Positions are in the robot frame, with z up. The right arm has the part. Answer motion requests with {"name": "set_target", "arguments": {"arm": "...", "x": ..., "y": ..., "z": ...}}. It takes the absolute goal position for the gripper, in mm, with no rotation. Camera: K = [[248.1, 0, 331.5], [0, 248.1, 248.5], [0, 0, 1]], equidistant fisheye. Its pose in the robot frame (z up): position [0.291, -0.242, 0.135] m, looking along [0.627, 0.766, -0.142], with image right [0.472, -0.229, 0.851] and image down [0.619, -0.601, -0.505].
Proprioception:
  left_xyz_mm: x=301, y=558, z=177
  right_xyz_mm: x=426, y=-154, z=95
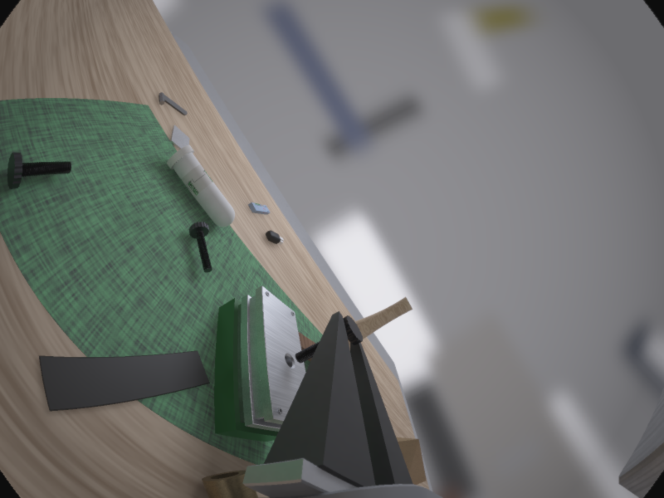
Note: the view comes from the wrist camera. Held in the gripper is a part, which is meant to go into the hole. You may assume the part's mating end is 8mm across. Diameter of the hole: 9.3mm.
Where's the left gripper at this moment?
x=301, y=558, z=177
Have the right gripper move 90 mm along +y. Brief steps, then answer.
Now at x=426, y=-154, z=95
Move by x=0, y=90, z=0
x: 426 + 0 = 426
y: -154 + 90 = -64
z: 95 + 0 = 95
Answer: {"name": "set_target", "arguments": {"arm": "right", "x": 426, "y": -64, "z": 95}}
